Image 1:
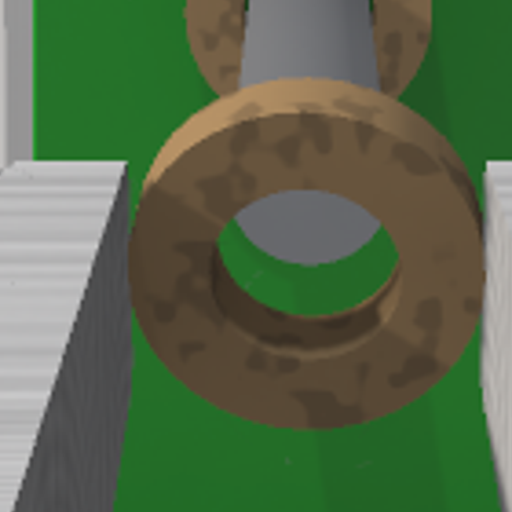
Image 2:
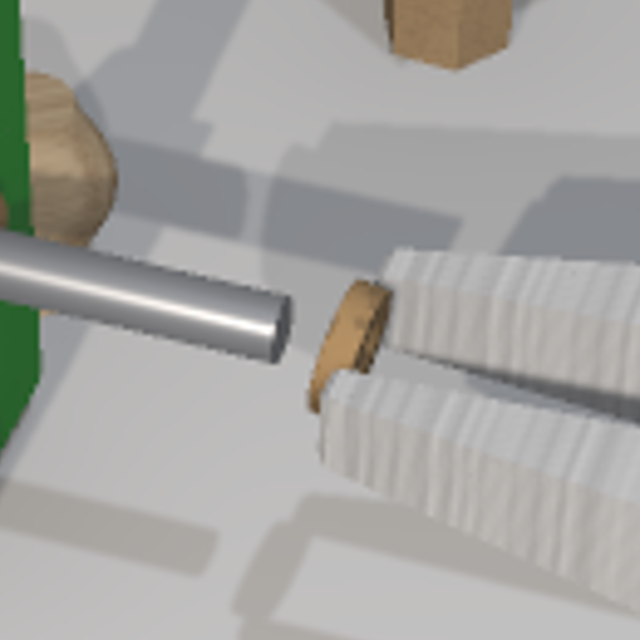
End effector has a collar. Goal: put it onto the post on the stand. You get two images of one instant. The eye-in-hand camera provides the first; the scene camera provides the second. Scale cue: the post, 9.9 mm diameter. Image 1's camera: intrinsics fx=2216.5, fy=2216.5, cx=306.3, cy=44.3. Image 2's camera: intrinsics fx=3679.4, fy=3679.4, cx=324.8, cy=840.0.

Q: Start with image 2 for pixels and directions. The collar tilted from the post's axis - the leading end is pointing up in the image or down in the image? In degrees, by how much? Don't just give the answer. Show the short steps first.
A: Leading end at [333, 344]
10 mm back along its center line: [398, 370]
If it were straight, that would be at [400, 360]
The difference has a component of 10.0 px down in the image
At about 7.16 px/mm, that's 10.0 / 7.16 = 1.4 mm
Its back end leans asin(1.4 / 10) = 8° that way, so its leading end points up in the image
Answer: up, 8°
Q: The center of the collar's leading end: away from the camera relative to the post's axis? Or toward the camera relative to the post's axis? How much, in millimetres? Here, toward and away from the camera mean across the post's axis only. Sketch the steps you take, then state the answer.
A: Image 2: leading end at [333, 344], post at [282, 330]
Image 1: leading end at [309, 234], post at [309, 187]
Let g be the gap along the axis, d the offset away from image 2's camera, and s the offset downward in image 2
s ≈ 0.3 mm
In image 2 it looks 7.4 mm out along the axis: 0.97 g + 0.23 d = 7.4
In image 1 it looks 0.0 mm across the axis (right is positive): 0.7 d - 0.71 s = 0.0
Solving: g = 7.6 mm, d = 0.3 mm
Answer: away, 0.3 mm
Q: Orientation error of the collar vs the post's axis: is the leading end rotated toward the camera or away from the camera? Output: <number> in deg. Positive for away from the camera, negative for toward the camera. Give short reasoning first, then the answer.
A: If it were straight, the collar would be seen about 77° from end-on
It's seen about 82° from end-on
Its back end leans 82 - 77 = 5° away from the camera, so its leading end points toward the camera
Answer: -5
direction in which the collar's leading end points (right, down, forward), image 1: [0.05, -0.39, 0.92]
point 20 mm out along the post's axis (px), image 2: [417, 362]
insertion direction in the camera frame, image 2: [-0.95, -0.25, 0.19]
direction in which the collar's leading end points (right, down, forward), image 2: [-0.92, -0.37, 0.10]
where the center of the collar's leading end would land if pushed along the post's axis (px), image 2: [282, 332]
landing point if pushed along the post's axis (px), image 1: [309, 193]
